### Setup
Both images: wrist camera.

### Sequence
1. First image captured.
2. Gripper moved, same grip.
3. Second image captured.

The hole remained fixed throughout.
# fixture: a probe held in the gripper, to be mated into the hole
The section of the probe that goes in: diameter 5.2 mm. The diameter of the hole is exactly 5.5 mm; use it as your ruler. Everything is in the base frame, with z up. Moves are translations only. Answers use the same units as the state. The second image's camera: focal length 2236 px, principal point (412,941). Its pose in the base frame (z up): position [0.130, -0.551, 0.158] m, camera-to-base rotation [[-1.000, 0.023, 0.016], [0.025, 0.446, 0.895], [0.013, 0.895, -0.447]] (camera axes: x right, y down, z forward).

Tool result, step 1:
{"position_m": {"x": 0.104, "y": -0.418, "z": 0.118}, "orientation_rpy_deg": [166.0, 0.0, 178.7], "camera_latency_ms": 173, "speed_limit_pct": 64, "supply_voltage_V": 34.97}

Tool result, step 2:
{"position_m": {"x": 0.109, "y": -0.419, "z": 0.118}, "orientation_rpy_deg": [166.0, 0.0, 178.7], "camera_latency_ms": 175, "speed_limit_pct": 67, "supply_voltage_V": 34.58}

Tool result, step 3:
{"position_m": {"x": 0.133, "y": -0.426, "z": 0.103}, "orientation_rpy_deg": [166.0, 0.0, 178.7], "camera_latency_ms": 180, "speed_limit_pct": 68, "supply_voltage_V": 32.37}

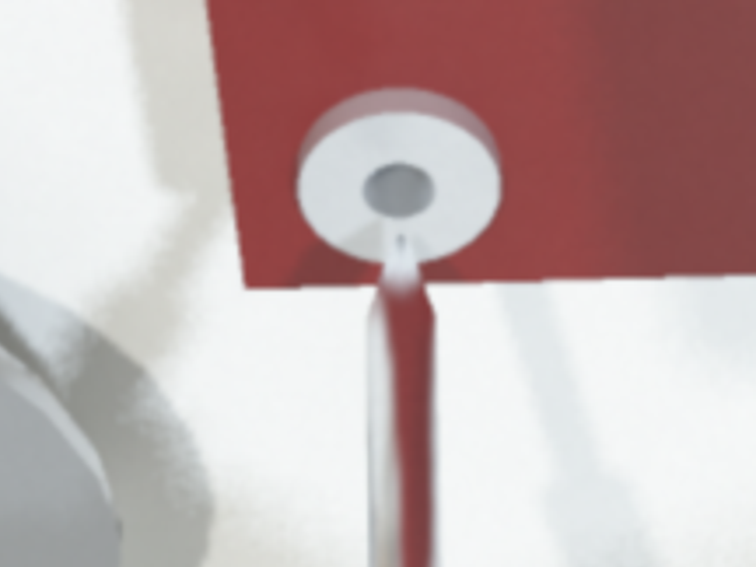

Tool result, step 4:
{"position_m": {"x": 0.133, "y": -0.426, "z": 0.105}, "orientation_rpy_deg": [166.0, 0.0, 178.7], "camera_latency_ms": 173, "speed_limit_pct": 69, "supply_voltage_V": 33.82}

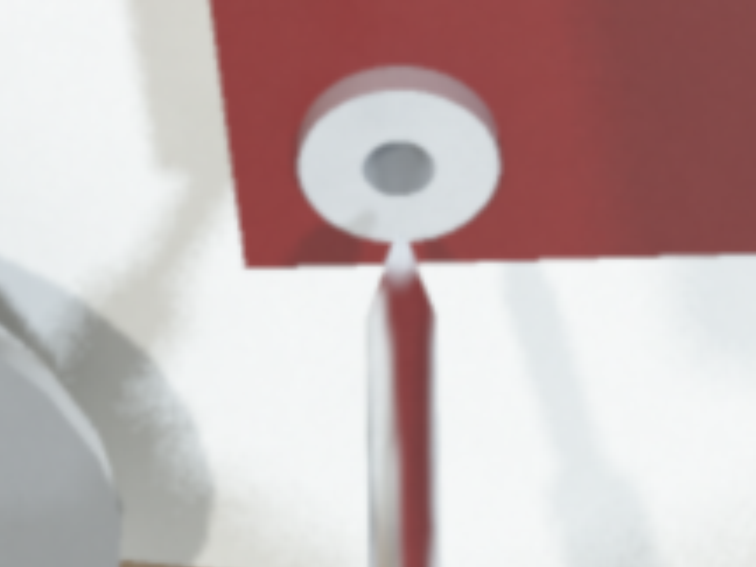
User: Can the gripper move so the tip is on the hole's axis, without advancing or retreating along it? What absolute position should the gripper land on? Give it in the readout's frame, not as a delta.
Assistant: {"x": 0.133, "y": -0.426, "z": 0.105}

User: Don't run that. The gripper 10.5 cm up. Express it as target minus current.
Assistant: {"x": 0.000, "y": 0.000, "z": 0.105}

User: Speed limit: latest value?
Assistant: 69%
